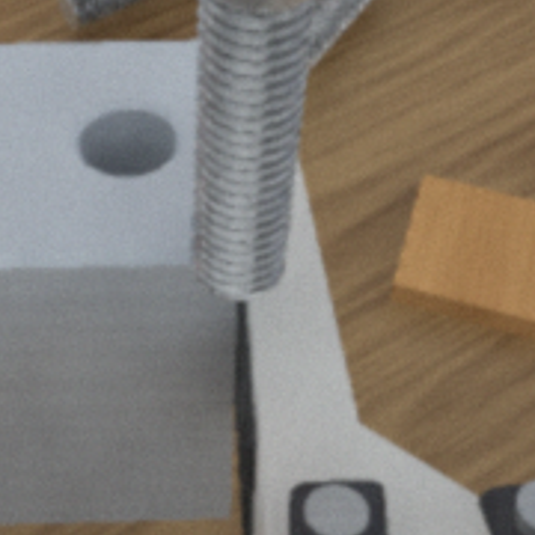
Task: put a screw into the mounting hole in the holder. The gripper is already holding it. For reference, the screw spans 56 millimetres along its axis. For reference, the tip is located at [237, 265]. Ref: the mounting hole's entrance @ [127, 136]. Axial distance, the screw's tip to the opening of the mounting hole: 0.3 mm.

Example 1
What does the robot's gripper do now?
Shift the screw 9.3 mm to the left and 16.2 mm further from the camera. Then slide it straight in.
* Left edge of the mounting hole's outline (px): [77, 137]
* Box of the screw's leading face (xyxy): [191, 231, 284, 302]
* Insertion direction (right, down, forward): [0.00, 0.73, 0.69]
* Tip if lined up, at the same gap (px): [127, 134]
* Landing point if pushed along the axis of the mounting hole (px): [237, 267]
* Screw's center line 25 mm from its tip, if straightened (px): [244, 24]
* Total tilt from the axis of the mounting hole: 2°
